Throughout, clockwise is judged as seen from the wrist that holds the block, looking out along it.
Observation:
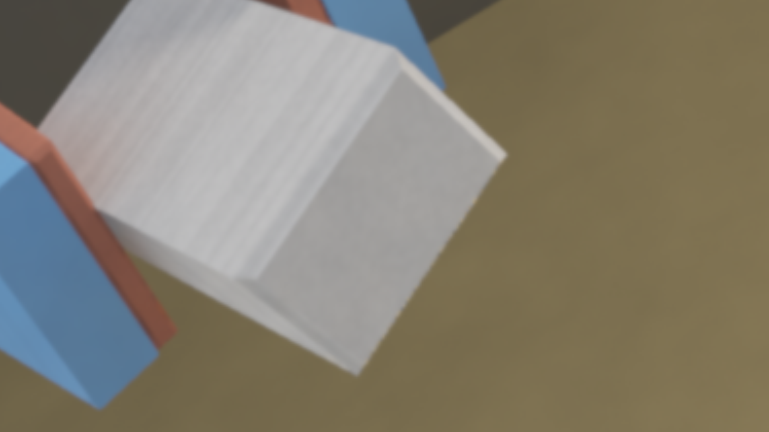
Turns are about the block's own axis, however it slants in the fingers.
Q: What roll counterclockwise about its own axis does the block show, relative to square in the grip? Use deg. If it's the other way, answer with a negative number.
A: -13.8

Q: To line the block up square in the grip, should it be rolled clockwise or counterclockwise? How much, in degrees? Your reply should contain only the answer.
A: Counterclockwise, 13.8 degrees

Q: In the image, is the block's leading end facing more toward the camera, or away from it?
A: Toward
